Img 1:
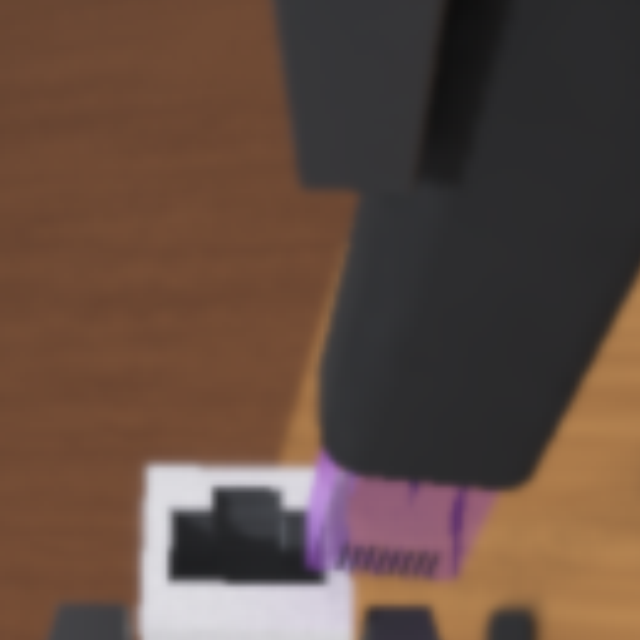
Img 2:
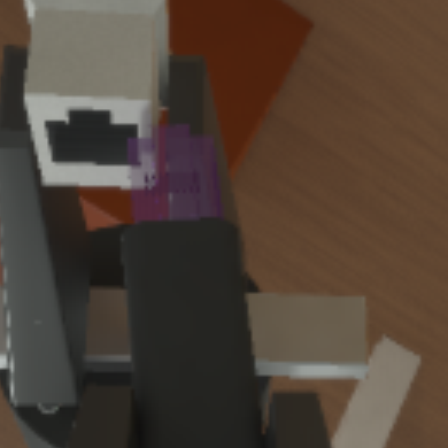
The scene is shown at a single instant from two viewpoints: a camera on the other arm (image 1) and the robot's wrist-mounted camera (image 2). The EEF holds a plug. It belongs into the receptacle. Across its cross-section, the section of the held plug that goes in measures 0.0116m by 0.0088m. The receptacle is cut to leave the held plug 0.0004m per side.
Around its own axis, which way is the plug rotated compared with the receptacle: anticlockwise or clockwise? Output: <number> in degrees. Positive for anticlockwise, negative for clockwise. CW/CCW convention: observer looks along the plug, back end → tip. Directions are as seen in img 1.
-1

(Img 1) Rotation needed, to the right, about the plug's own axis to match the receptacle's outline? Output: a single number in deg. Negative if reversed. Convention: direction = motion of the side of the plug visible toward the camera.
+1

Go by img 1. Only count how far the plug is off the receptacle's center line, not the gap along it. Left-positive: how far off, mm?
-10 mm

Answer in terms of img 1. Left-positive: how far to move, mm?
10 mm

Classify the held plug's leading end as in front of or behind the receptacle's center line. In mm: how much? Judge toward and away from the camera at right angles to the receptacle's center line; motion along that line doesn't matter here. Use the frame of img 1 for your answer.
behind, 1 mm

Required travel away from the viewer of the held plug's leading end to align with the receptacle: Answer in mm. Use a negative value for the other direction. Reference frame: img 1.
-1

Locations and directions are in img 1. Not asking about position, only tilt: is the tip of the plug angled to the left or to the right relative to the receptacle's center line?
left

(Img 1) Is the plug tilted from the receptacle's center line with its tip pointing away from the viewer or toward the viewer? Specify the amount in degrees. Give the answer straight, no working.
away, 4°

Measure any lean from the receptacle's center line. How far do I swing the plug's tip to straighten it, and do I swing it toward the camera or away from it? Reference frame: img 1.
4°, toward the camera
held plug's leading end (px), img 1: (380, 540)
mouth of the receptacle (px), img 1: (247, 545)
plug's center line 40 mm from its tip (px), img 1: (547, 95)
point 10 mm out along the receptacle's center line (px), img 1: (247, 459)
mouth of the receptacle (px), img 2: (93, 144)
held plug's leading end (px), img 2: (170, 153)
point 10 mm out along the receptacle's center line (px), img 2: (89, 200)
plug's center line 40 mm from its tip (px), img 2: (197, 415)
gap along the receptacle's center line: 1 mm
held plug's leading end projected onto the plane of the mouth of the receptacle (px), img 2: (170, 148)
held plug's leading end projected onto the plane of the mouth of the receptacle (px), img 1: (379, 548)

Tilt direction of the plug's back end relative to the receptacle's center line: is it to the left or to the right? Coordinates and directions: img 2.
right

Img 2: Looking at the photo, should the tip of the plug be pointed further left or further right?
It should be pointed further right.

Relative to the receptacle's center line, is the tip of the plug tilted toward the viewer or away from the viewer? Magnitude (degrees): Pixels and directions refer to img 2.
toward, 3°

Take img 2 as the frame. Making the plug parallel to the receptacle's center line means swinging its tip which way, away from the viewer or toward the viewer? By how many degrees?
away, 3°
